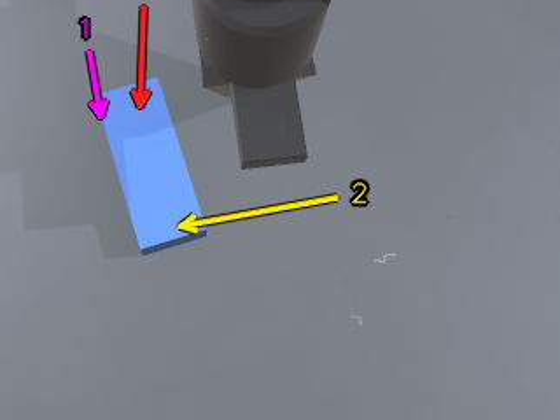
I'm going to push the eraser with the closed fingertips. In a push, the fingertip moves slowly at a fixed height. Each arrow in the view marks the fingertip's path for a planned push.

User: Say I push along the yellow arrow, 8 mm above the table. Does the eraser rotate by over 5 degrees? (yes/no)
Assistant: yes
